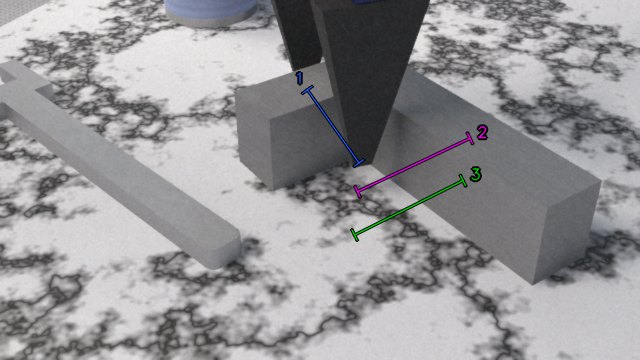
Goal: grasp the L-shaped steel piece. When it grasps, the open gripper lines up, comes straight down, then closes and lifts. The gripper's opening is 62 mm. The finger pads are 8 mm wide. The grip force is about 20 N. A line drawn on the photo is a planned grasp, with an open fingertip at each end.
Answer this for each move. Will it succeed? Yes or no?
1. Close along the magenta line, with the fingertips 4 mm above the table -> Yes
